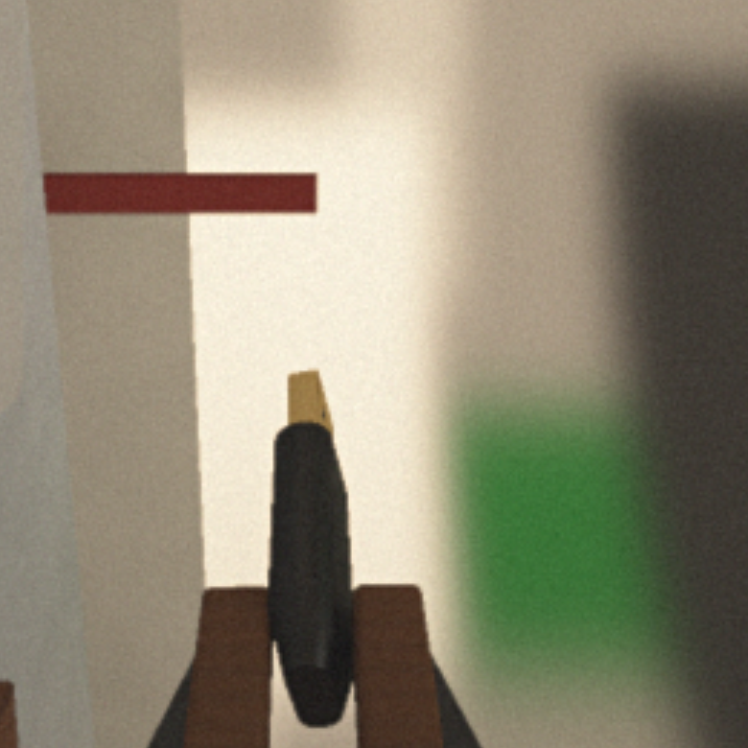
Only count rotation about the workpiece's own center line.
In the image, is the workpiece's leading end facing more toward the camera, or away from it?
away

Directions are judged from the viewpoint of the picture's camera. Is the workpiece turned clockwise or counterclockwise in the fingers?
counterclockwise

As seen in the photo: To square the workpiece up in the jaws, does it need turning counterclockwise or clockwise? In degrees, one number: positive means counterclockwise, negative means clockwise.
-11.3
